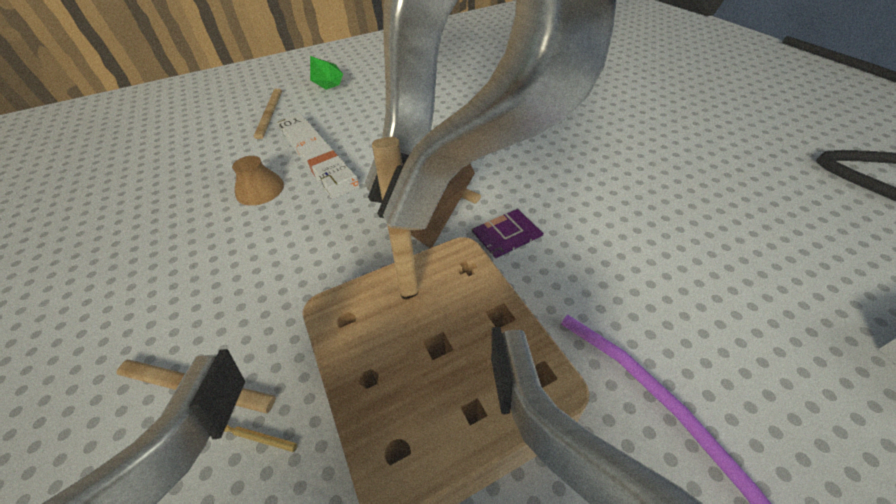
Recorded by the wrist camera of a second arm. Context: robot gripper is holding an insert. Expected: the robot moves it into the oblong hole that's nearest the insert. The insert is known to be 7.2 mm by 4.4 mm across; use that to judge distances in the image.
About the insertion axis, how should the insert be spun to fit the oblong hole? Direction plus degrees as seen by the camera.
CCW 12°

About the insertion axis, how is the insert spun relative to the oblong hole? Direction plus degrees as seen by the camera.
CW 12°

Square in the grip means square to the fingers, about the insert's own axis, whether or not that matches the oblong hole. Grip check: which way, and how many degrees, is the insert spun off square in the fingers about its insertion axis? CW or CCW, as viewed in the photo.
CW 12°

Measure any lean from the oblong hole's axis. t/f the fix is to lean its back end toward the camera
false

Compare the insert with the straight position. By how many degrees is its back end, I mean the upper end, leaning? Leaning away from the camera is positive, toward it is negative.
-5°

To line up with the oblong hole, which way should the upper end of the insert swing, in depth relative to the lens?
Away from the lens
